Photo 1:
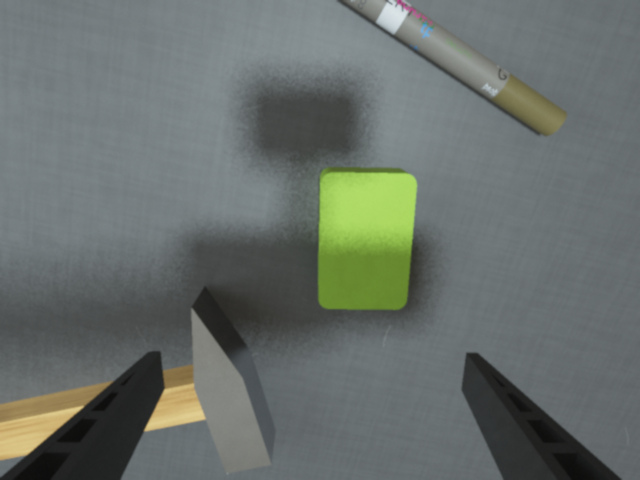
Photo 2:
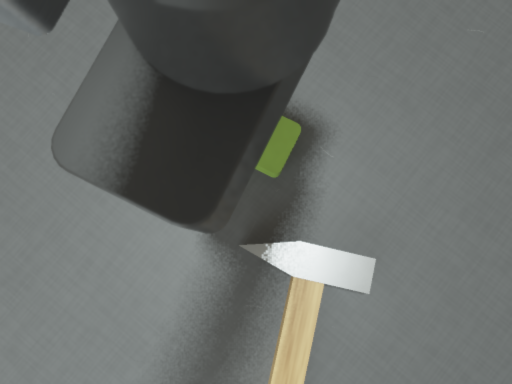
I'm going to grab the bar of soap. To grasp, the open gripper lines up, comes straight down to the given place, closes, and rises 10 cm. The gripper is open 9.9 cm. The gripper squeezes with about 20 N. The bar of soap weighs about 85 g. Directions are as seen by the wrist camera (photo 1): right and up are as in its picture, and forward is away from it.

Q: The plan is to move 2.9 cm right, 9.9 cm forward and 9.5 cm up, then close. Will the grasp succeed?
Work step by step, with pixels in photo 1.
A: Open fingertips: (280, 146) and (455, 148)
Their height above the table: 1.2 cm
Way in: clear.
Between the pads: nothing. They close 0.5 cm to the side of it.
Answer: No
